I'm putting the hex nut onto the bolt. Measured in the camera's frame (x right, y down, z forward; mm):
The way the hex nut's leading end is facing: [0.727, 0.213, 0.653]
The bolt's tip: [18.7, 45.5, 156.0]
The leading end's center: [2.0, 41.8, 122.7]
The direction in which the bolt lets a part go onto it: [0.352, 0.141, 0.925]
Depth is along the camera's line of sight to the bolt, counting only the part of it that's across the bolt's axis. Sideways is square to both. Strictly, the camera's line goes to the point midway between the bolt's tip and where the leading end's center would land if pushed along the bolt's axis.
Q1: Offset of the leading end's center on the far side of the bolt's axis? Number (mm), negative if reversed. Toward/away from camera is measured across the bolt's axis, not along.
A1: 4.0

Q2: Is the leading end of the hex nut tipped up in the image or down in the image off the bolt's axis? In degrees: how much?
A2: 18° down

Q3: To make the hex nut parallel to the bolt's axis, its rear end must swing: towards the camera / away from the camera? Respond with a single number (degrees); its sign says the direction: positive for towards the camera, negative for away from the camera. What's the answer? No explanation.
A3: 21
